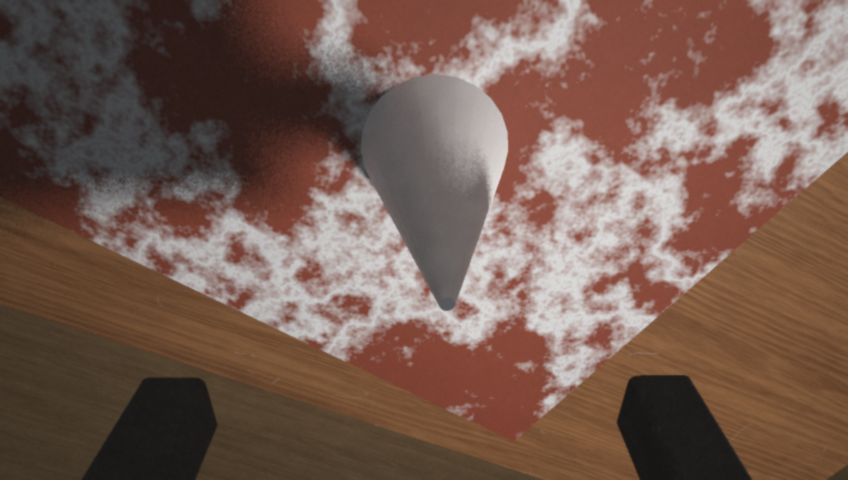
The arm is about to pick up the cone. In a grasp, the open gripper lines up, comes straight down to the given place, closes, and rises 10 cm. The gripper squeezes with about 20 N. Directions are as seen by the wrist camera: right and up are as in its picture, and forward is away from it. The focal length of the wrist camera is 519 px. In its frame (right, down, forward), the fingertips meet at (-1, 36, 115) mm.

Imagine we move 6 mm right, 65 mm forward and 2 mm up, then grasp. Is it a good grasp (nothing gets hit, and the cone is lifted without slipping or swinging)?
No.

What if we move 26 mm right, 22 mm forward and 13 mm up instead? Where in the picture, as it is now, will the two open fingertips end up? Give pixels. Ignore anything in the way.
(345, 328) and (688, 327)

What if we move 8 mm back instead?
(196, 416) and (636, 413)
